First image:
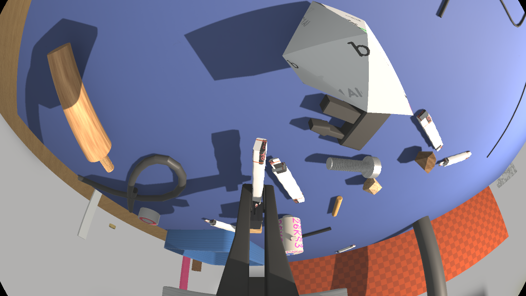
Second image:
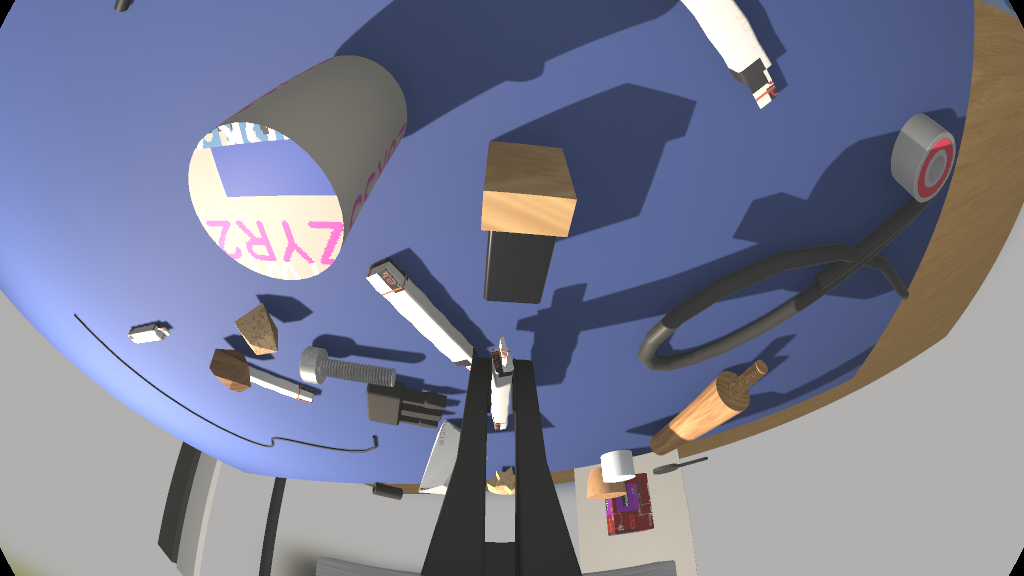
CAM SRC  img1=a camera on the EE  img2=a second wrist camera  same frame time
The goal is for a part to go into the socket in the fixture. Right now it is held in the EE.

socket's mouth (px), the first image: (254, 211)
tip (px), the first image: (257, 203)
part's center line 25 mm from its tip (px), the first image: (258, 185)
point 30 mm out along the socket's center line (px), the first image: (257, 194)
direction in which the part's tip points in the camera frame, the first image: [-0.05, 0.69, 0.72]
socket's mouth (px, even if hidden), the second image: (511, 275)
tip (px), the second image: (503, 343)
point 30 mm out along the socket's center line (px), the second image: (501, 343)
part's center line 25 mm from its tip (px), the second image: (501, 383)
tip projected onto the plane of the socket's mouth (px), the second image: (511, 288)
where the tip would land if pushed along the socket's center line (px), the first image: (254, 215)

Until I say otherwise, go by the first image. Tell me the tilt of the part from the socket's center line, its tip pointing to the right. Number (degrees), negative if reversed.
+3.3

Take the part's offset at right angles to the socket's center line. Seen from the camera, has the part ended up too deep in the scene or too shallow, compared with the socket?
Too shallow

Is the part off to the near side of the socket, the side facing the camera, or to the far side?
near

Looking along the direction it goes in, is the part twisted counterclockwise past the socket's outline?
No.

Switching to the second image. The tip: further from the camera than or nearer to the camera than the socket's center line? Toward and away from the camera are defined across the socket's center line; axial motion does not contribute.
nearer

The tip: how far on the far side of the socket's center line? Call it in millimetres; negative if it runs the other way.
-4.4
